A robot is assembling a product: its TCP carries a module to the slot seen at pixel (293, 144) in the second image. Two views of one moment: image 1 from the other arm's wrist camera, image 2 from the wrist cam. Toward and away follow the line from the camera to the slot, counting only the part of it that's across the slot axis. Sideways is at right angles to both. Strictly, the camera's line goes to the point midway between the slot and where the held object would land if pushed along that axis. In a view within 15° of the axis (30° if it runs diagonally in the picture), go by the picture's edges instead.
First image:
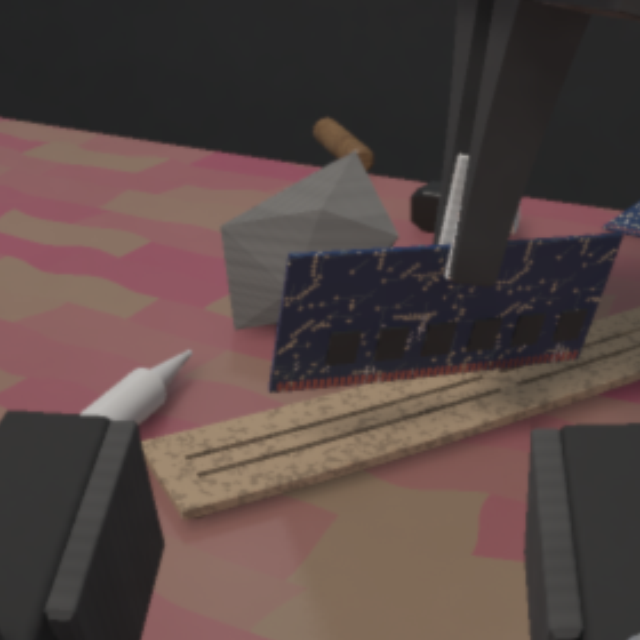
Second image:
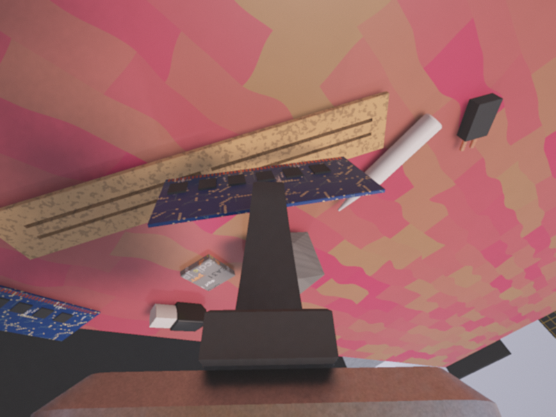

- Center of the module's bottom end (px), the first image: (431, 375)
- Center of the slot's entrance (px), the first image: (358, 431)
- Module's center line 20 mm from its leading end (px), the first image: (445, 324)
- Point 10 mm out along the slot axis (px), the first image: (357, 401)
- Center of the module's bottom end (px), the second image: (258, 168)
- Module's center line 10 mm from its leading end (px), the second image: (260, 175)
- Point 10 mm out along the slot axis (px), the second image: (299, 153)
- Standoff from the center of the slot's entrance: 11.6 mm
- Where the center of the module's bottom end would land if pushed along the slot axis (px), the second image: (253, 156)
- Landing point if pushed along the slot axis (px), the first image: (431, 410)
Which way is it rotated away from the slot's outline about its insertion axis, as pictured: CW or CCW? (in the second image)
CW
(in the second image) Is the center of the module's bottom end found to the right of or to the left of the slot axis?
Left
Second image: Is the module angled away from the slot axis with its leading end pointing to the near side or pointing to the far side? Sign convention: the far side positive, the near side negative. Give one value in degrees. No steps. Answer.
+18
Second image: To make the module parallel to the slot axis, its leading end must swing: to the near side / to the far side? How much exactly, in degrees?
18° to the near side
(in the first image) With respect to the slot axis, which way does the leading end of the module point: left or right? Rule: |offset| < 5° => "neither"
Left
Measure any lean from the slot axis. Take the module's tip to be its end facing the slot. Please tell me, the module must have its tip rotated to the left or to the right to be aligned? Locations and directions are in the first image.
To the right.
